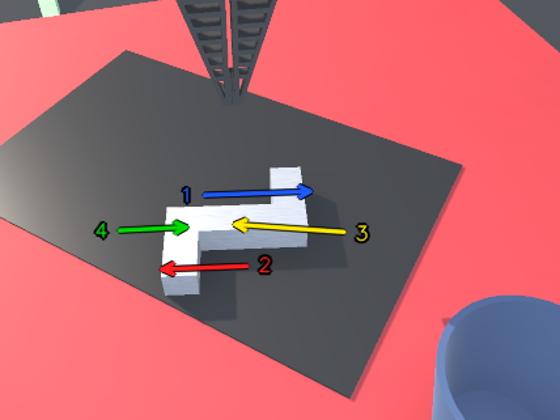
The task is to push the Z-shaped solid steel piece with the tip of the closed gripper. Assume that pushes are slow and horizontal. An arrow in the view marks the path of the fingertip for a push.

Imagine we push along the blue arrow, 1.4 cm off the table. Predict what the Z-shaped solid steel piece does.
It slides, and turns clockwise by about 15° (seen from above).

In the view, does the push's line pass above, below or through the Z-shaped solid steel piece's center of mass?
Above it

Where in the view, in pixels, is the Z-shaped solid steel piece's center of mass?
[236, 227]

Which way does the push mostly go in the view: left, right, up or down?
right
